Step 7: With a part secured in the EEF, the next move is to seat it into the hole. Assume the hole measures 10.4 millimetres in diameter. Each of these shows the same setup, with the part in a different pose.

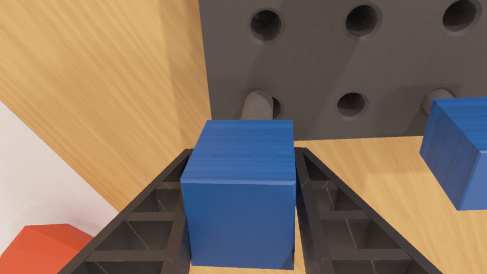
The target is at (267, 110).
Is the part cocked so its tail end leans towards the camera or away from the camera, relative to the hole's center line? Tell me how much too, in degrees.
Towards, 9 deg
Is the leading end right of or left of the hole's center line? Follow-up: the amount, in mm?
Left, 2.6 mm
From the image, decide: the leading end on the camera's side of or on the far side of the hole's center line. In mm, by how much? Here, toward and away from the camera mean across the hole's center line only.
Camera's side, 5.6 mm
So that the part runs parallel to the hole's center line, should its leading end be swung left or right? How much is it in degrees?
Left, 5 deg
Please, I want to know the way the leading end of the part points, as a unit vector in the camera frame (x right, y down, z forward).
[0.10, -0.43, 0.90]

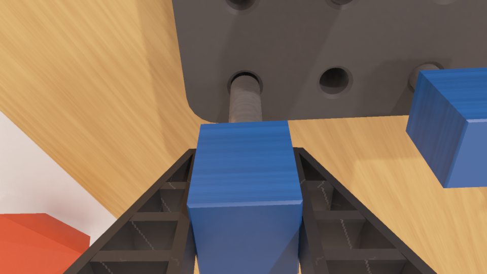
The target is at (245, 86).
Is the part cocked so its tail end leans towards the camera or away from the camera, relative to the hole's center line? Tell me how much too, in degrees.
0 deg
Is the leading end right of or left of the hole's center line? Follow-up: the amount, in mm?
0.0 mm
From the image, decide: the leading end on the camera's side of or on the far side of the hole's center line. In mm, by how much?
0.0 mm
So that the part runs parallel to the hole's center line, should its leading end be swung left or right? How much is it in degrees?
0 deg
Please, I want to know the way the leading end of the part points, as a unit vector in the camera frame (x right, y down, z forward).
[0.01, -0.56, 0.83]

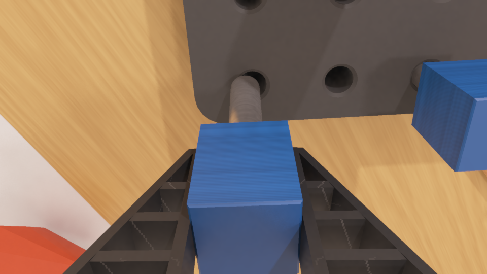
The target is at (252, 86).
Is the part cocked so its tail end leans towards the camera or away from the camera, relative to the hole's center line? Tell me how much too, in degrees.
Away, 5 deg
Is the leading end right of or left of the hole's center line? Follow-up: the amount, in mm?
Left, 2.6 mm
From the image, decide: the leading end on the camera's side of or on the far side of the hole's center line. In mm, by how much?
Camera's side, 1.0 mm
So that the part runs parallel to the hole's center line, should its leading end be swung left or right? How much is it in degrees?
Left, 2 deg
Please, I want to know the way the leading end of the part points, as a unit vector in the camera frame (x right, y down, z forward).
[0.01, -0.56, 0.83]

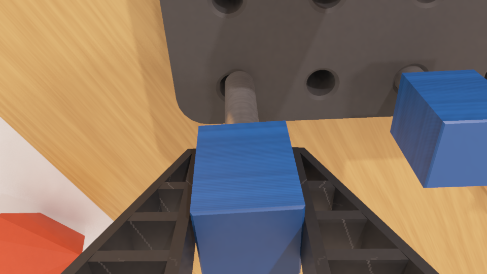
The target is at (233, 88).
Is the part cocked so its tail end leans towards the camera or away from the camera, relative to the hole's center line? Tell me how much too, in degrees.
Away, 2 deg
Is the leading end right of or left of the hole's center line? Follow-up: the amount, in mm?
Right, 2.0 mm
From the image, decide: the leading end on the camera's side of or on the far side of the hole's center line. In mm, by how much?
Camera's side, 3.5 mm
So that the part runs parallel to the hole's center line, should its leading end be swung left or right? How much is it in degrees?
Right, 2 deg
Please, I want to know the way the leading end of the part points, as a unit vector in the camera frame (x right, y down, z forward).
[-0.03, -0.59, 0.81]

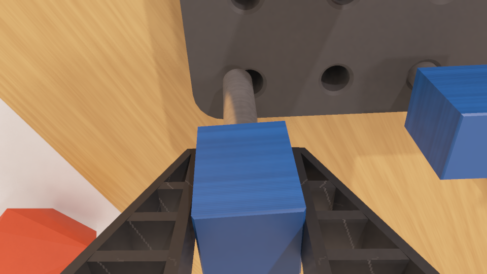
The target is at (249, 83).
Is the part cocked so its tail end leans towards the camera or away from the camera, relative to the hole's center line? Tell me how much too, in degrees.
Away, 4 deg
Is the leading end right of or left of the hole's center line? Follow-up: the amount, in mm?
Left, 4.4 mm
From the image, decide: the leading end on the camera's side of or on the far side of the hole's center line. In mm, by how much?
Camera's side, 4.1 mm
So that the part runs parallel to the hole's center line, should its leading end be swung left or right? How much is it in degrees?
Right, 3 deg
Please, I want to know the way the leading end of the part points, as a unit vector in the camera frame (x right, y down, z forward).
[-0.04, -0.61, 0.79]

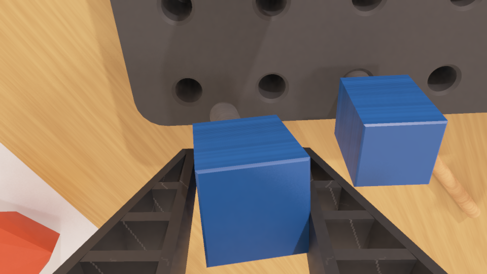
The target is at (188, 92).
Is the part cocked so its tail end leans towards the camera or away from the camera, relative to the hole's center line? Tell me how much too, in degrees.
Towards, 15 deg
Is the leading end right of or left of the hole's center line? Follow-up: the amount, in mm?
Right, 14.1 mm
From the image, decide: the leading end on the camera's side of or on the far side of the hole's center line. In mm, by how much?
Far side, 1.9 mm
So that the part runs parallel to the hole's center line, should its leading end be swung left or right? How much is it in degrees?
Right, 5 deg
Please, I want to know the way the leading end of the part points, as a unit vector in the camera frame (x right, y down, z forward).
[-0.13, -0.33, 0.93]

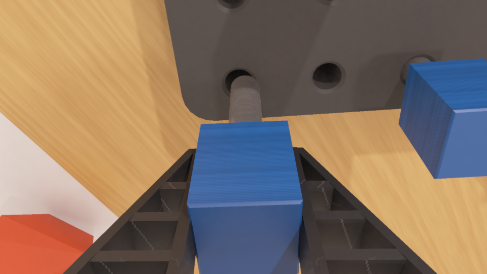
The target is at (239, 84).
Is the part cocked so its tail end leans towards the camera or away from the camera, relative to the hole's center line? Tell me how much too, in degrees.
0 deg
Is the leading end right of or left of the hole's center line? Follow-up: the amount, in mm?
Right, 2.1 mm
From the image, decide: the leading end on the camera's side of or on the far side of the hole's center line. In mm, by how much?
0.0 mm
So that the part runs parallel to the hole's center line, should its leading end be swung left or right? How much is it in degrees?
0 deg
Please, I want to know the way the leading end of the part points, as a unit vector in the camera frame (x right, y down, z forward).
[0.01, -0.56, 0.83]

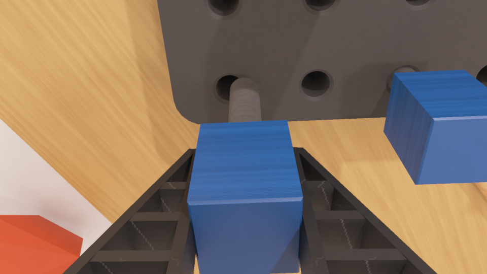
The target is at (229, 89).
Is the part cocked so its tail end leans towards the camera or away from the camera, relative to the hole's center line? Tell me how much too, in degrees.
0 deg
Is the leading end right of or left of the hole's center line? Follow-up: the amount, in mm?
Right, 5.2 mm
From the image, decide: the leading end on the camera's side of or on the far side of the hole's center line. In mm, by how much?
Camera's side, 2.3 mm
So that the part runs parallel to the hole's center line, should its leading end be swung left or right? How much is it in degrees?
0 deg
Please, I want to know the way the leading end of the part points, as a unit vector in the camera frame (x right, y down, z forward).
[0.00, -0.54, 0.84]
